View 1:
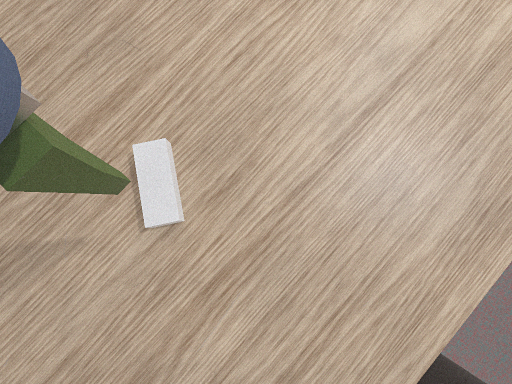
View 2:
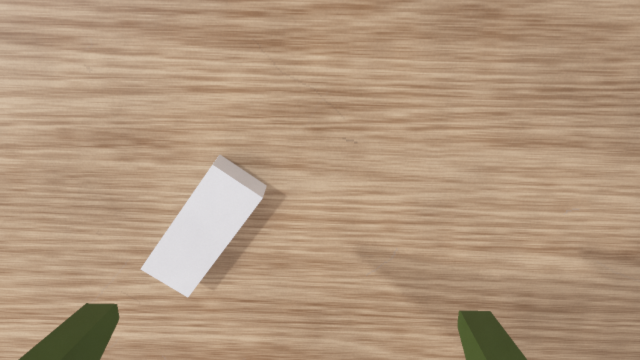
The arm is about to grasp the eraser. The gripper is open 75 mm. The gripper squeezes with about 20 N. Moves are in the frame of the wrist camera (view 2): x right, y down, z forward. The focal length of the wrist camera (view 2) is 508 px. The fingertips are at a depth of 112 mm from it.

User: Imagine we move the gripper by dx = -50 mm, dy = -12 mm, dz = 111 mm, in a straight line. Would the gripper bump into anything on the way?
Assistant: Yes.
